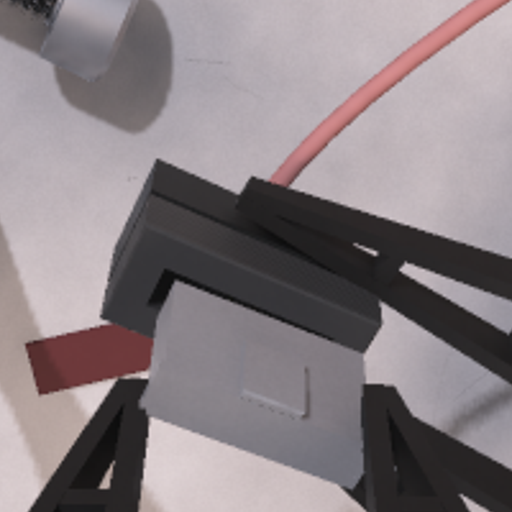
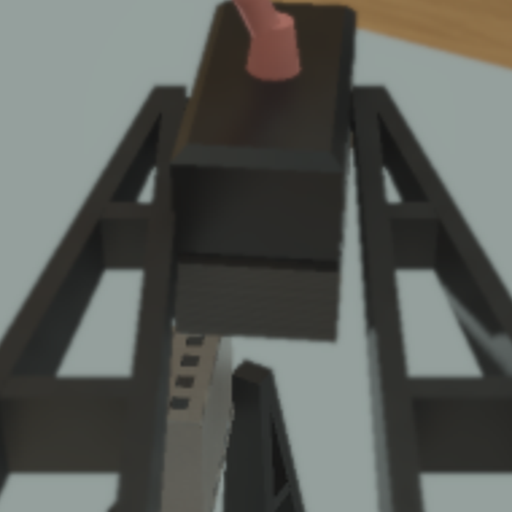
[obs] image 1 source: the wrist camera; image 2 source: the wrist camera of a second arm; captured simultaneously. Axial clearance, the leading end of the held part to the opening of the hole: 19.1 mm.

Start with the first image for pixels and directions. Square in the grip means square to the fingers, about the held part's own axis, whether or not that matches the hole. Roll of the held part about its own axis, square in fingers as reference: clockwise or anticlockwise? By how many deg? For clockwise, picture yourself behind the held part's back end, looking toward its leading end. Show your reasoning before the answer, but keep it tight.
Across its leading end, its midline runs from (166, 298) to (352, 371)
Square in the fingers, that would run from (159, 332) to (363, 338)
So it's rolled about 23° clockwise
So: 23° clockwise
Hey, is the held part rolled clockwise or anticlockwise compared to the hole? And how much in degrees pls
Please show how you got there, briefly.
Across its leading end, its midline runs from (166, 298) to (352, 371)
Matched to the hole, that would run from (167, 296) to (351, 372)
So it's rolled about 1° anticlockwise
So: 1° anticlockwise
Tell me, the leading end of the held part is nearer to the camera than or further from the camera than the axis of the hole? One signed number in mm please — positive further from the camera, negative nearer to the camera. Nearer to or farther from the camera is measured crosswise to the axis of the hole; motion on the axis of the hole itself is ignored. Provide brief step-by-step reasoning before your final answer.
The first image: leading end at (261, 335), hole at (241, 322)
The second image: leading end at (192, 350), hole at (271, 240)
Let g be the gap along the axis, d the offset away from the first image's camera, and s the offset to the right in the first image
s ≈ 2.9 mm
In the first image it looks 1.6 mm out along the axis: 0.53 g + 0.85 d - 0.01 s = 1.6
In the second image it looks 14.6 mm out along the axis: 0.83 g + 0.27 d + 0.5 s = 14.6
Solving: g = 19.1 mm, d = -10.0 mm
So: -10.0
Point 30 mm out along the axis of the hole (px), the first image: (236, 439)
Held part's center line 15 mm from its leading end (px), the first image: (259, 398)
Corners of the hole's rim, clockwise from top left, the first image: (164, 268), (335, 339), (314, 374), (146, 305)
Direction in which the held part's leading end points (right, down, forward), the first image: [-0.02, -0.60, 0.80]
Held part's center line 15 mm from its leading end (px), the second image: (194, 437)
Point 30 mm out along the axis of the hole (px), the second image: (268, 425)
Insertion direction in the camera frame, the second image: [0.01, -0.87, -0.50]
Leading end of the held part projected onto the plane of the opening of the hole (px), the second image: (190, 230)
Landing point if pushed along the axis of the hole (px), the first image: (262, 266)
